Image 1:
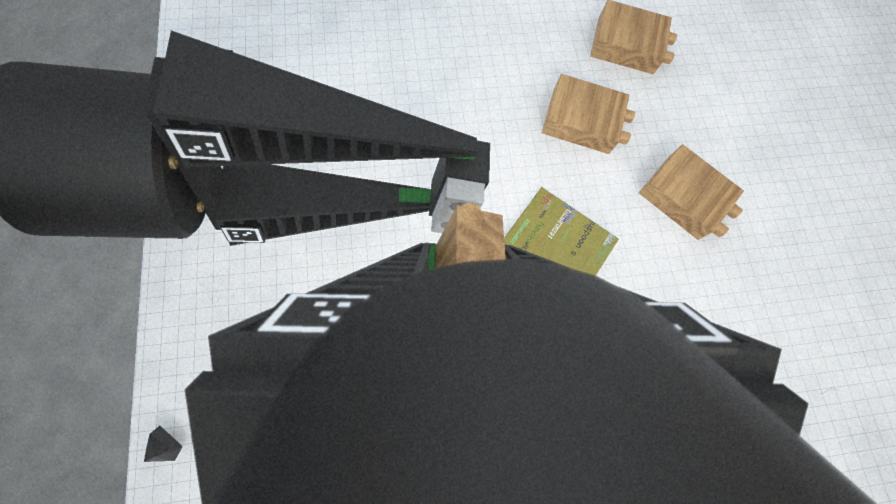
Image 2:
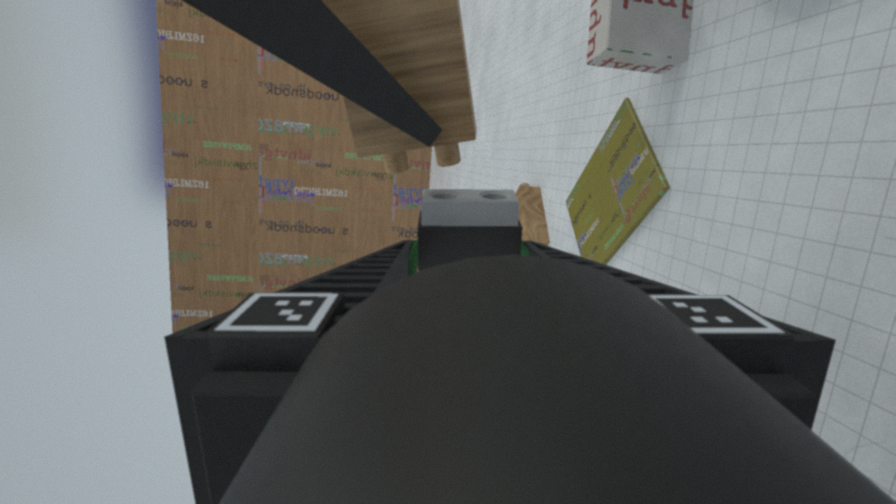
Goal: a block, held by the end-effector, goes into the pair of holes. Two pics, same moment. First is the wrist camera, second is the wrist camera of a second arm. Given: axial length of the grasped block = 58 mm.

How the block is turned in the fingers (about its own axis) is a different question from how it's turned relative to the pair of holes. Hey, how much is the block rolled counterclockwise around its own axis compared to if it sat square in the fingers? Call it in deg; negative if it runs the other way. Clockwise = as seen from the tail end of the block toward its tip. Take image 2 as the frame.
-16
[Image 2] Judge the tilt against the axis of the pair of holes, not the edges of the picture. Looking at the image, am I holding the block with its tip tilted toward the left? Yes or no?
No
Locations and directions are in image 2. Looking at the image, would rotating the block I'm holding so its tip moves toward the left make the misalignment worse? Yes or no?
No
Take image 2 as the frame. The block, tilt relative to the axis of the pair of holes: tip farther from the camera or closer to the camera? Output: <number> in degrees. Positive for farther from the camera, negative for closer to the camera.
0
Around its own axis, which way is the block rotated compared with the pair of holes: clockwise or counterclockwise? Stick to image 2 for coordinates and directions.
Clockwise
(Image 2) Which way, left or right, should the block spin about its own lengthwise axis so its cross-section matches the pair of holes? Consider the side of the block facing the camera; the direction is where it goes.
Right
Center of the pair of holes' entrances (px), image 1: [455, 218]
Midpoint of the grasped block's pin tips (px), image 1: [461, 222]
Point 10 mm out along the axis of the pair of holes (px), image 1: [454, 239]
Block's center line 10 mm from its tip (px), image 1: [461, 243]
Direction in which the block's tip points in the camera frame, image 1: [0.02, -0.84, 0.54]
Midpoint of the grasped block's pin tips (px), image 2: [423, 167]
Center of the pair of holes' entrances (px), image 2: [469, 194]
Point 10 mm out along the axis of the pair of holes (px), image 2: [470, 167]
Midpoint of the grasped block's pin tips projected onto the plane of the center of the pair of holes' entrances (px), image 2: [424, 195]
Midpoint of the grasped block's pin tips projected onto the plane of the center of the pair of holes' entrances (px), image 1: [462, 200]
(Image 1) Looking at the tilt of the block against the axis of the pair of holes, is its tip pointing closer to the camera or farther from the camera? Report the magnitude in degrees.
9° farther
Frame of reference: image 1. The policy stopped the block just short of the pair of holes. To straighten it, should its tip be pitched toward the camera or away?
Its tip should be pitched toward the camera.
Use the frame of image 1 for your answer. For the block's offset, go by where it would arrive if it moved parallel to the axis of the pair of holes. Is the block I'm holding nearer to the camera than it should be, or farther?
It's nearer than it should be.
